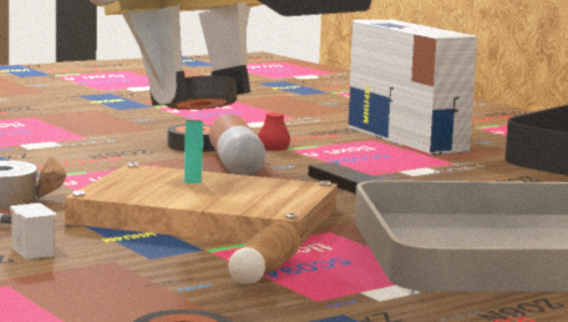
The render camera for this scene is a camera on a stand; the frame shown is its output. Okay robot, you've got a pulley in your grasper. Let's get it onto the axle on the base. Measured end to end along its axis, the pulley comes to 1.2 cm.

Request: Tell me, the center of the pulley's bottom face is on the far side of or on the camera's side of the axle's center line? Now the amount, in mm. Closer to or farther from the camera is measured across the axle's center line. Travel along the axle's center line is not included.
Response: Can't tell exactly from this view: somewhere between 13.0 mm to the camera's side and 3.0 mm to the far side. I'd look again from closer, or from another side.
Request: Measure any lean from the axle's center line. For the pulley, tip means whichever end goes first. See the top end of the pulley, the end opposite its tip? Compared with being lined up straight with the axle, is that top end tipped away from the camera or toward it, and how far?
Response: Away from the camera, 20 degrees.
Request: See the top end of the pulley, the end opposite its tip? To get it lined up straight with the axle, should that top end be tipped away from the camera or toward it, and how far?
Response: Toward the camera, 20 degrees.
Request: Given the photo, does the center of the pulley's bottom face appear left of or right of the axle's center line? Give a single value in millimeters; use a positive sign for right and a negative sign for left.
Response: 3.6
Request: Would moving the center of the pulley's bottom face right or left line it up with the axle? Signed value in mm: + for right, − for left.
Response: -3.6
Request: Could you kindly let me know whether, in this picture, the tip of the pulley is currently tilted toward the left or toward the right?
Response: The tip is tilted toward the right.
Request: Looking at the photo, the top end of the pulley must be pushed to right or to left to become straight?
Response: right
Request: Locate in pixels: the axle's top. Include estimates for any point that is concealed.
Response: [194, 121]
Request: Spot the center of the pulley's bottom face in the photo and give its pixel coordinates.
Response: [201, 103]
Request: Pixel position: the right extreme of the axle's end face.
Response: [203, 121]
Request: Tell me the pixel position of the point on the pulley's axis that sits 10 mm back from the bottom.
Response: [200, 85]
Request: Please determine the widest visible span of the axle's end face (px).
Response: 18 px
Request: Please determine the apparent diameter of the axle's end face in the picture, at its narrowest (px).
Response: 3 px
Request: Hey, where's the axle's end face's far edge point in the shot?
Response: [194, 119]
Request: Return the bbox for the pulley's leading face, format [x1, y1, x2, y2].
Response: [165, 96, 237, 110]
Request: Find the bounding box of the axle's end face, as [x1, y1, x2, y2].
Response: [185, 119, 203, 122]
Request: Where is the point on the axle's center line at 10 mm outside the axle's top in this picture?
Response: [194, 103]
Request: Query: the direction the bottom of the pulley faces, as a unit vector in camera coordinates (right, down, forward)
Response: [0.09, 0.98, -0.15]
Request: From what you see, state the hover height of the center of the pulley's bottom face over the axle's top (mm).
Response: 10.0 mm
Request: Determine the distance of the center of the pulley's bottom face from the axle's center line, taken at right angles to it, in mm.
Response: 3.8 mm
